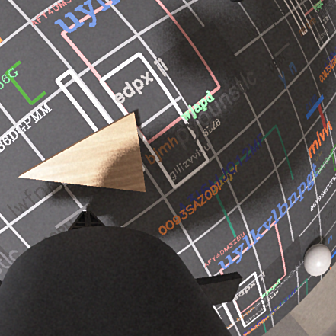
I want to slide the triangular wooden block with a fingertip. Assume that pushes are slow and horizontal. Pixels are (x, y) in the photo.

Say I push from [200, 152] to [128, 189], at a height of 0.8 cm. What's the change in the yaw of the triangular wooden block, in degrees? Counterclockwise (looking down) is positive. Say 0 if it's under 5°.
-20
